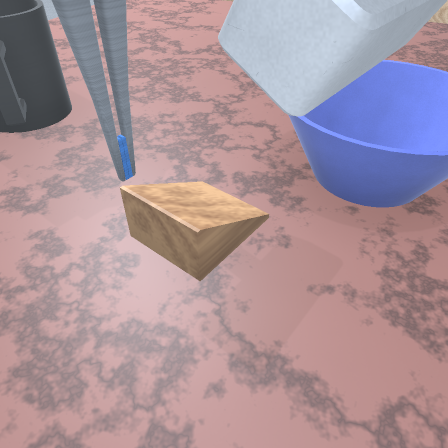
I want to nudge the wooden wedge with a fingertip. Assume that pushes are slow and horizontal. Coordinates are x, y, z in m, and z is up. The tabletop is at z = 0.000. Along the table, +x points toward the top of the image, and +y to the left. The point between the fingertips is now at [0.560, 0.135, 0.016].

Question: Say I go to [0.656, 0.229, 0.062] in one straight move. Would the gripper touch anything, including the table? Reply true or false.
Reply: true
